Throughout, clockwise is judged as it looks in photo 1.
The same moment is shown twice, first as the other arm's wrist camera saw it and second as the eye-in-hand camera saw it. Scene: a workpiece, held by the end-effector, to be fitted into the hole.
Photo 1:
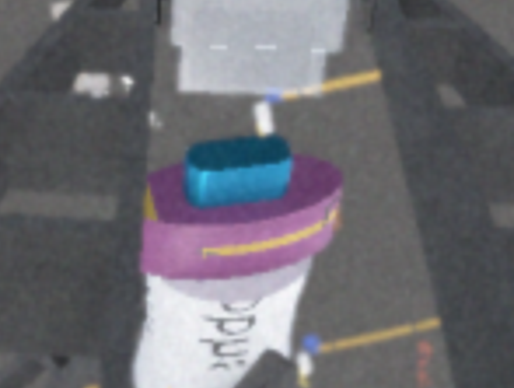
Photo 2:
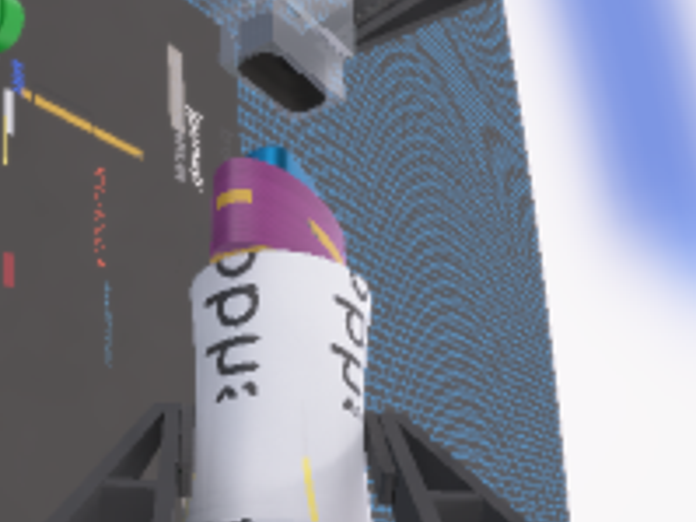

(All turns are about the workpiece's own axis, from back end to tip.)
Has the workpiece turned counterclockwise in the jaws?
No
